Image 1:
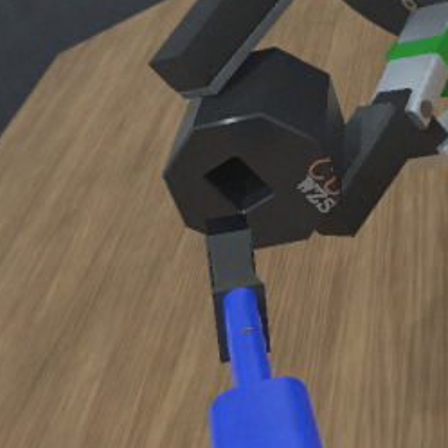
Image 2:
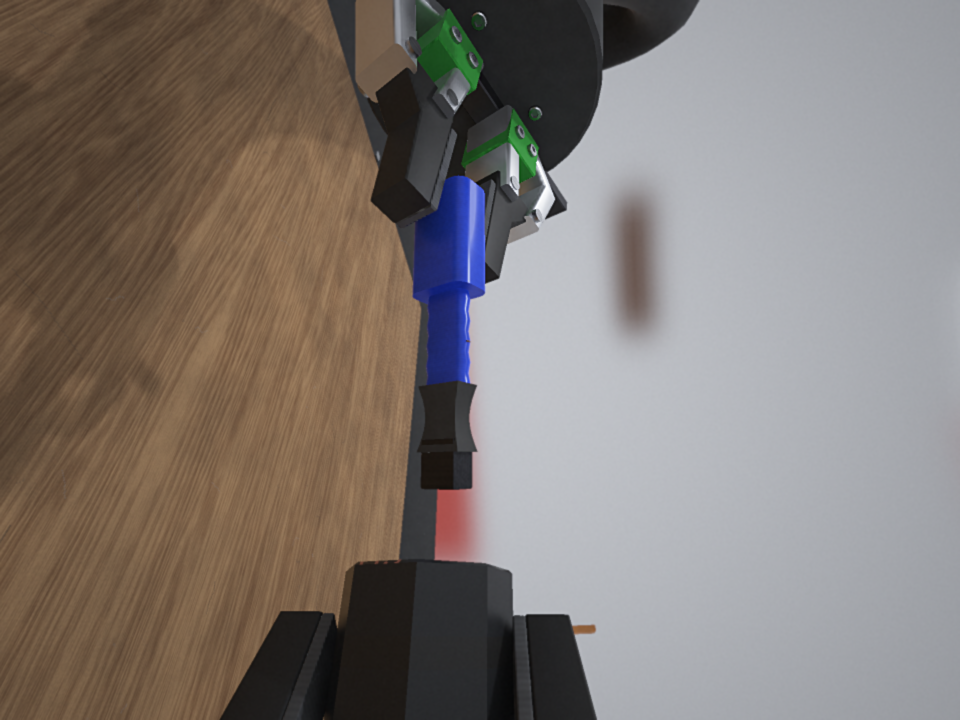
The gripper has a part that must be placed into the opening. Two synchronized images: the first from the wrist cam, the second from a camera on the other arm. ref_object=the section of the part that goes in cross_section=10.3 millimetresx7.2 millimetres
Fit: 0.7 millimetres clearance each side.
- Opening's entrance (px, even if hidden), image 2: (438, 570)

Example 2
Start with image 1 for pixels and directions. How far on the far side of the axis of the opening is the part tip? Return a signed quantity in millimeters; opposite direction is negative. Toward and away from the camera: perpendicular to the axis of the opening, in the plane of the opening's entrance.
-1.6
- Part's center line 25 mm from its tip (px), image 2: (447, 385)

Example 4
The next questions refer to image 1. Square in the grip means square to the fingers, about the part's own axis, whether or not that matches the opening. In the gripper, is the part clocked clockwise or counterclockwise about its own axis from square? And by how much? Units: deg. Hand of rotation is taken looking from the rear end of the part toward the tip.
1.7 degrees counterclockwise

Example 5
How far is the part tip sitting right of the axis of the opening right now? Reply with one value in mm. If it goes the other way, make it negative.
0.1
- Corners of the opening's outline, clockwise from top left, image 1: (202, 177), (236, 156), (274, 194), (241, 213)

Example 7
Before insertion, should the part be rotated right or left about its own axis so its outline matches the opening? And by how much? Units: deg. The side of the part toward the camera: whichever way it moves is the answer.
35.2 degrees left

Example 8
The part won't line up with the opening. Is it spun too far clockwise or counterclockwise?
It's spun 35.2° too far clockwise.
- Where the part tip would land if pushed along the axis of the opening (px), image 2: (442, 569)
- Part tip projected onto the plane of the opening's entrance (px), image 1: (240, 179)
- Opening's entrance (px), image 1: (238, 185)
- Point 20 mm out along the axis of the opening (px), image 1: (222, 255)
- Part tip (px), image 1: (227, 239)
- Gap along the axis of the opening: 17.5 mm

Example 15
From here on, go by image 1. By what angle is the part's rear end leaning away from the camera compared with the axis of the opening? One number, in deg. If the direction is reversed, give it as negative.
-13.3

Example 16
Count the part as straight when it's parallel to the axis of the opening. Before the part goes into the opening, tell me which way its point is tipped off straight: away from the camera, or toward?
Away
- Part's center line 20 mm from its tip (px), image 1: (238, 304)
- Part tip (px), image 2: (446, 489)

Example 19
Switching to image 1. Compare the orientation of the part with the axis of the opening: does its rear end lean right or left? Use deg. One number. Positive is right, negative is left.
11.6

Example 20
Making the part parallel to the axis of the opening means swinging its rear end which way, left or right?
Left

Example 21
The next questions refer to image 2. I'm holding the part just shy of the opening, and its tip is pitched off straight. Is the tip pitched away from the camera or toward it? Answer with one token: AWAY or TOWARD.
AWAY

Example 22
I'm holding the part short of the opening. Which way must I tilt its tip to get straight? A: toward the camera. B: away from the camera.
A
